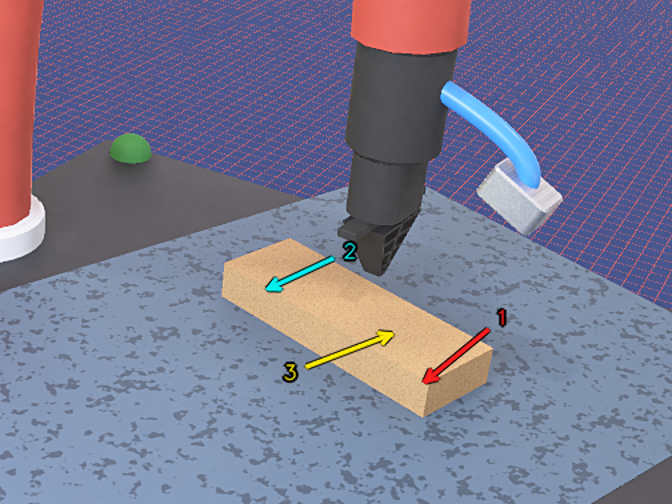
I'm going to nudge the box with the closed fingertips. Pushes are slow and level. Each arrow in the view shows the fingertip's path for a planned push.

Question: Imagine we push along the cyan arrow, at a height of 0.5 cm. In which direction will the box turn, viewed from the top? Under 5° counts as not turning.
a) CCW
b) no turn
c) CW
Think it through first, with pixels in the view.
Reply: The push goes from (332, 258) to (268, 288).
In the view, it goes mostly left.
The center of mass is at (351, 320). Projected to the push's height, it's at (349, 331).
The push's line passes above the center of mass.
Pushing left, above the center of mass, turns it counterclockwise.
Answer: a
